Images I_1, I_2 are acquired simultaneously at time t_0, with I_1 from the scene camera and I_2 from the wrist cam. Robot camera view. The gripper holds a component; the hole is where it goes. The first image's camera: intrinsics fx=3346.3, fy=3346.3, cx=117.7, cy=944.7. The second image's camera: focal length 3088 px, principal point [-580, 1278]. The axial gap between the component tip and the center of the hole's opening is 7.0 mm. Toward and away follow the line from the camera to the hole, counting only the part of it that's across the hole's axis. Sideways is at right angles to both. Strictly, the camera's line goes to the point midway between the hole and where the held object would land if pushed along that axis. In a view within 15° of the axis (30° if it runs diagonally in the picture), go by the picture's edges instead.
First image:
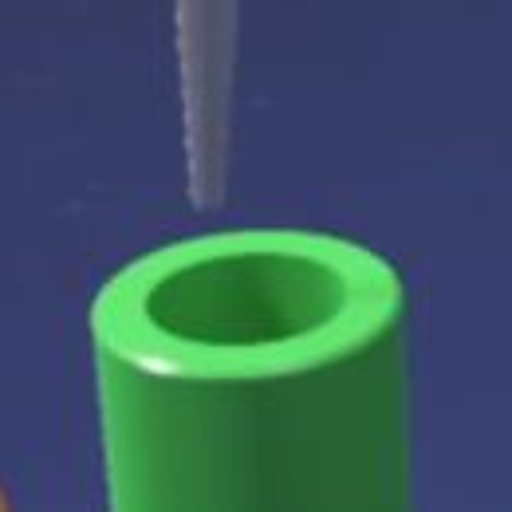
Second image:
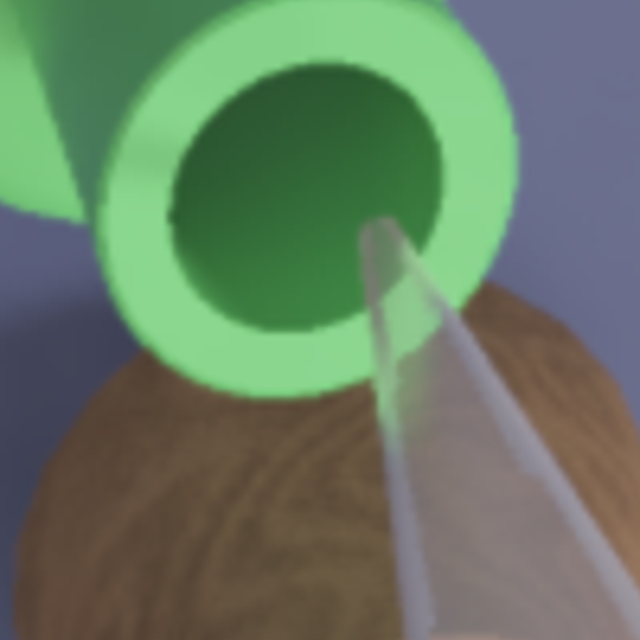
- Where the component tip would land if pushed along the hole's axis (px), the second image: [352, 189]
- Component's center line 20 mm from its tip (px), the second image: [437, 399]
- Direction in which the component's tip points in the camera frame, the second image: [0.13, -0.59, 0.80]
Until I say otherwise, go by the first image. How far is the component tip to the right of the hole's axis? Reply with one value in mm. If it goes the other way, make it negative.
-2
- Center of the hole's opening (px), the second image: [305, 200]
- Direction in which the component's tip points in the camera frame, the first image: [0.02, 0.80, 0.60]
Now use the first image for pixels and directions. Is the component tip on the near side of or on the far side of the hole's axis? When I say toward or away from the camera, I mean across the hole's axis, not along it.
Near side
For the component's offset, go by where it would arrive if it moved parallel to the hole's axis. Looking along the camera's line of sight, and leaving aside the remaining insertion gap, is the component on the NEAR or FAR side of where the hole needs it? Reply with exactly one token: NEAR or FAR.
NEAR
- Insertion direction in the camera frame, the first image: [0.09, 0.79, 0.61]
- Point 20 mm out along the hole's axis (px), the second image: [384, 352]
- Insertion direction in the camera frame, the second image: [0.06, -0.60, 0.80]
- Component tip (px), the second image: [379, 238]
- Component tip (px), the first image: [207, 203]
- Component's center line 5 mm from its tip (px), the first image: [207, 124]
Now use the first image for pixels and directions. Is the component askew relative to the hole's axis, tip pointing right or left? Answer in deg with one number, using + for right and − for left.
-3.9
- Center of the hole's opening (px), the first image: [246, 298]
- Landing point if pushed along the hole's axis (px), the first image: [215, 307]
